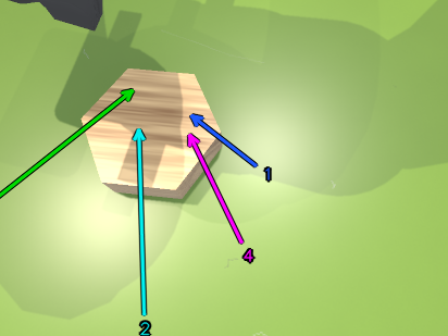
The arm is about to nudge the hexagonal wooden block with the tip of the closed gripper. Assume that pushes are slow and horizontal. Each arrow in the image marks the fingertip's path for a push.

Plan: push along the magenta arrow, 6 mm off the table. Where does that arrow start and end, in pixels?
From (241, 242) to (190, 135)

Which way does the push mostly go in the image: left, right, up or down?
up

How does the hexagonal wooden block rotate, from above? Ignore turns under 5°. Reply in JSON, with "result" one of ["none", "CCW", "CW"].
{"result": "CCW"}
